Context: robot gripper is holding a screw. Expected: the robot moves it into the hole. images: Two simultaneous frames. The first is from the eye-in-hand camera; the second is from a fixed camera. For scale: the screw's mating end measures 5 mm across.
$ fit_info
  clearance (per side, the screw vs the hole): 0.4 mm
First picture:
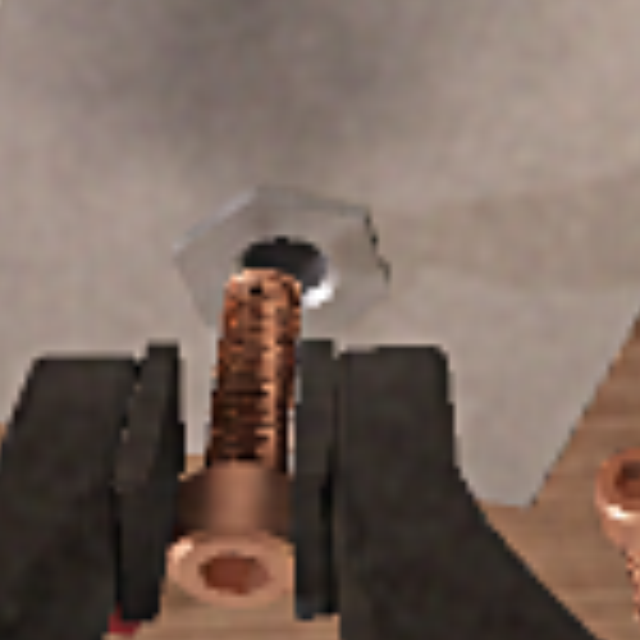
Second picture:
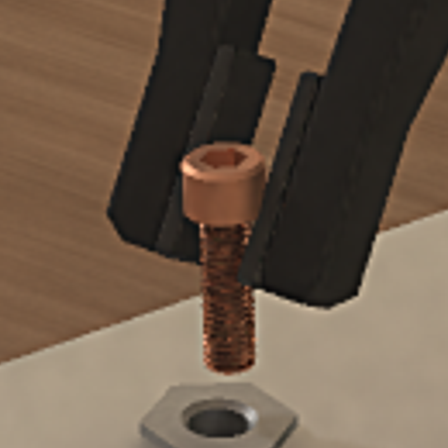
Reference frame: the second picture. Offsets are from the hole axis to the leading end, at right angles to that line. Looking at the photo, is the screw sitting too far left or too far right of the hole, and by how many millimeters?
Too far right, 1 mm

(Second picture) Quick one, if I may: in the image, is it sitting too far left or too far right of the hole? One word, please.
right

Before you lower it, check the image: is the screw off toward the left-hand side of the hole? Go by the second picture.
No

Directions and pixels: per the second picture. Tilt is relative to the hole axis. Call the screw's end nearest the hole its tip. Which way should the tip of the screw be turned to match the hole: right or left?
Left

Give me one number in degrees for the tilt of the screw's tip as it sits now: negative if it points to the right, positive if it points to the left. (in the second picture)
-3°

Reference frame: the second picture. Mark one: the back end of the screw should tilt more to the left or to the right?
right

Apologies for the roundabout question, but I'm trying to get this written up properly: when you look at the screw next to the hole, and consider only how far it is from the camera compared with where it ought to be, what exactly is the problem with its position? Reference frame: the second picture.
It's too far from the camera

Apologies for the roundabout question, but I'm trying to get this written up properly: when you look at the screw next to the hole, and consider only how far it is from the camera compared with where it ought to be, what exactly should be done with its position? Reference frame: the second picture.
Move it closer to the camera
